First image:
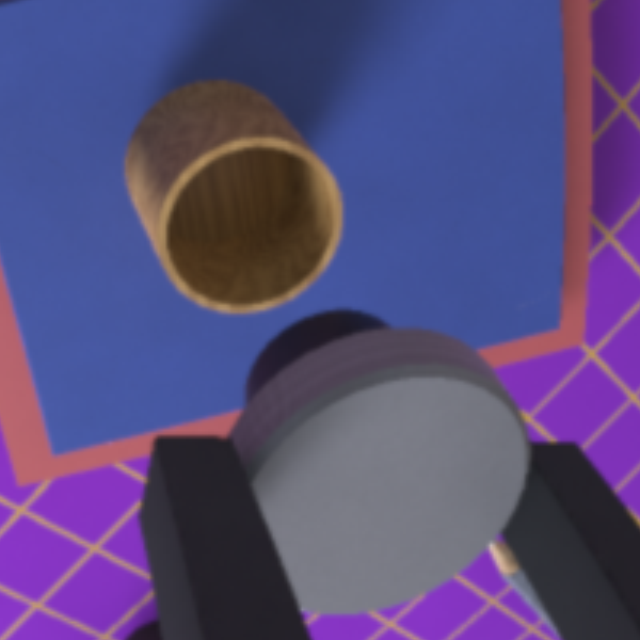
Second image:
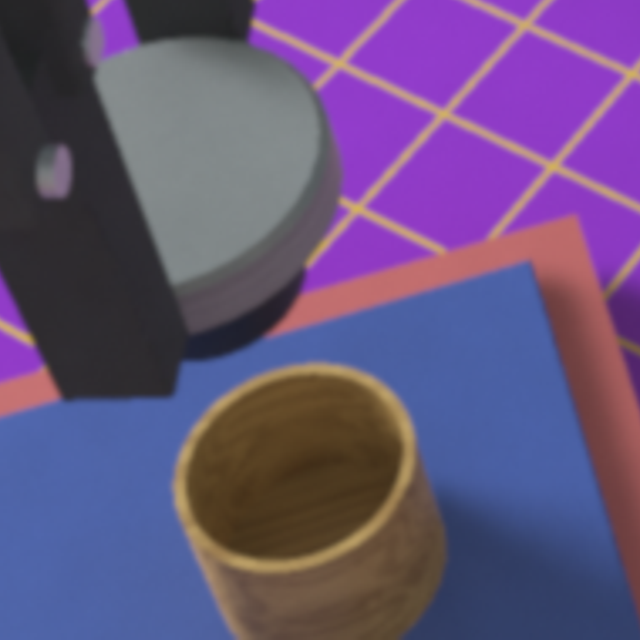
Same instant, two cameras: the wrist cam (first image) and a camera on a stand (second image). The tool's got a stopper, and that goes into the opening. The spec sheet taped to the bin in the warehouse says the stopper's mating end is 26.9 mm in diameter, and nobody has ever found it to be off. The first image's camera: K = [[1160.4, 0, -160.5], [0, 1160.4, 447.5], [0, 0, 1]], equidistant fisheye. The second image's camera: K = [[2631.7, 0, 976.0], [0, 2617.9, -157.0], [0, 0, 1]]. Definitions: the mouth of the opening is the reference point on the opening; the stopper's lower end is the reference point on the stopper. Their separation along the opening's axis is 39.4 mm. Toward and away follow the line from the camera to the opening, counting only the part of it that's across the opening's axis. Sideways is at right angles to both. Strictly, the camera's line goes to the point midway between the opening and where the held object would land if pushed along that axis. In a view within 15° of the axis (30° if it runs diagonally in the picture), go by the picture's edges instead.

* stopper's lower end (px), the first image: [326, 383]
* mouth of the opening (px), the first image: [252, 228]
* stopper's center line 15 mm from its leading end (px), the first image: [364, 458]
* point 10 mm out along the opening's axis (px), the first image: [270, 259]
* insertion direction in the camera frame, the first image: [0.02, -0.61, 0.80]
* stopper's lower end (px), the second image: [211, 282]
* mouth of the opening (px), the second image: [295, 464]
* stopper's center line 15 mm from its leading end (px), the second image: [178, 205]
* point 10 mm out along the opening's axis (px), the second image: [279, 422]
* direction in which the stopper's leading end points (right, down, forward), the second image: [0.04, 0.70, 0.71]
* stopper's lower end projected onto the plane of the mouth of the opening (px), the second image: [279, 459]
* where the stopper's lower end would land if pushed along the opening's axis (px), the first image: [245, 240]

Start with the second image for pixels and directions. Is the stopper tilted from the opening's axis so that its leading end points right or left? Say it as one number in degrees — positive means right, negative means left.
1

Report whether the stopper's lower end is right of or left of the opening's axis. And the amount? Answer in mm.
2 mm left

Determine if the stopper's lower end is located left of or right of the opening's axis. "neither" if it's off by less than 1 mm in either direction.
left

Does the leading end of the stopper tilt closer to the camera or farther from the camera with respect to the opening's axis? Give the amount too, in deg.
1° closer

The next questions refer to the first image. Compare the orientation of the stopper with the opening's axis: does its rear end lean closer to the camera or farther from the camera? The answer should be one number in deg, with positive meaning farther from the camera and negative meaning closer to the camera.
1

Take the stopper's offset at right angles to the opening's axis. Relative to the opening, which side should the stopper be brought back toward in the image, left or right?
Right

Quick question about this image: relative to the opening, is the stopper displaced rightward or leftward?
It's displaced leftward.
